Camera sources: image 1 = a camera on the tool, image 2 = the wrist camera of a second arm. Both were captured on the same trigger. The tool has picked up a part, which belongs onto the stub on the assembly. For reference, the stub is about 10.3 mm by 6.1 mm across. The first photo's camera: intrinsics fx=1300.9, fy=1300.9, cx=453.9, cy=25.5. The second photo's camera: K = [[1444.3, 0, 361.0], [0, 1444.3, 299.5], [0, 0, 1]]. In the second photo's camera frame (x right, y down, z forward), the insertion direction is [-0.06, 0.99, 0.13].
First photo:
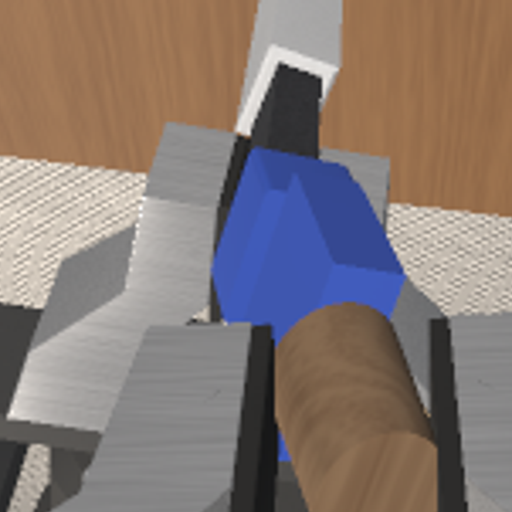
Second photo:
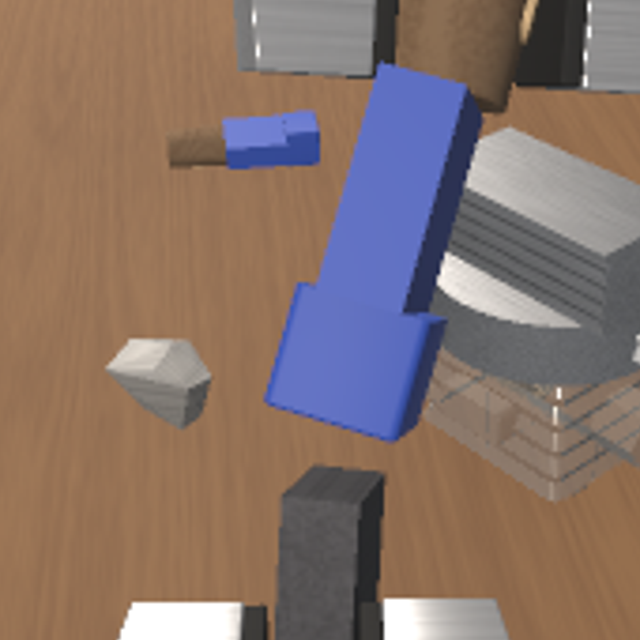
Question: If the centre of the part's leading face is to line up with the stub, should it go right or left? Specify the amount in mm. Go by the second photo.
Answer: Left, 0.4 mm
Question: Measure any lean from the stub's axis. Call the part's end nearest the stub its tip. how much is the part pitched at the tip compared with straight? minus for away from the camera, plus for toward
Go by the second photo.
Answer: +5°
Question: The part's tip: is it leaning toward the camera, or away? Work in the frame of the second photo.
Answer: toward
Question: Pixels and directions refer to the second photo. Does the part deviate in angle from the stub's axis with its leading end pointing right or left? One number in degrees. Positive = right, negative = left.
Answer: -13
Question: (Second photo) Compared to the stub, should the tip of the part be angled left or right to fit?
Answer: Right.
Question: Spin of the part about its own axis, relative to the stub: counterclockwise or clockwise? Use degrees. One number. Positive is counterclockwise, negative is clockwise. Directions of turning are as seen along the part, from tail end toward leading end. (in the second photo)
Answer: 2
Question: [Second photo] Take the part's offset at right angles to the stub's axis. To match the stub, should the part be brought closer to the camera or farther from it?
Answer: Closer
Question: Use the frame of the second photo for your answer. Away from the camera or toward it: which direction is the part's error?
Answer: Away from the camera.
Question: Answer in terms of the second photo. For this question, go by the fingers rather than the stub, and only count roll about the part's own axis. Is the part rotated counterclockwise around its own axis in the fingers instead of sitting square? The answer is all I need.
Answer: No
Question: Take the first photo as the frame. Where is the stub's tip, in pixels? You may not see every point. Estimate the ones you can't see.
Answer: (272, 229)
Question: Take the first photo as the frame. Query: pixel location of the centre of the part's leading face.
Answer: (279, 218)
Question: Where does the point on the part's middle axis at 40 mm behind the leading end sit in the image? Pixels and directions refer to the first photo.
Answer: (368, 463)
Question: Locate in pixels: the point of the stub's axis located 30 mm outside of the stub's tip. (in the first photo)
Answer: (250, 415)
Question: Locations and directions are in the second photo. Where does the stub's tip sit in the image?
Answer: (335, 483)
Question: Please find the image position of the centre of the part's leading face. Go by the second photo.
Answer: (343, 416)
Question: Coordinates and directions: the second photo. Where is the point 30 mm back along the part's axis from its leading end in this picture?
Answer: (445, 59)
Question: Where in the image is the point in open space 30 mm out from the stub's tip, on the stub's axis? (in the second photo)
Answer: (356, 98)
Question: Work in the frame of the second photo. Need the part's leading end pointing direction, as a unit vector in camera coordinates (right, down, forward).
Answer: [-0.27, 0.96, 0.04]
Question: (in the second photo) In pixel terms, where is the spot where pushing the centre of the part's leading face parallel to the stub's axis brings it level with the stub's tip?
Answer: (340, 469)
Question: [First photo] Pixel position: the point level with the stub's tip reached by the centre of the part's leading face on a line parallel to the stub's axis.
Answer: (281, 195)
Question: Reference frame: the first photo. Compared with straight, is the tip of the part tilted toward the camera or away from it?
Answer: The tip is tilted 5° away from the camera.
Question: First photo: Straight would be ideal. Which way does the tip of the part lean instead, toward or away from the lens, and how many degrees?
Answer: Away from the lens, 5°
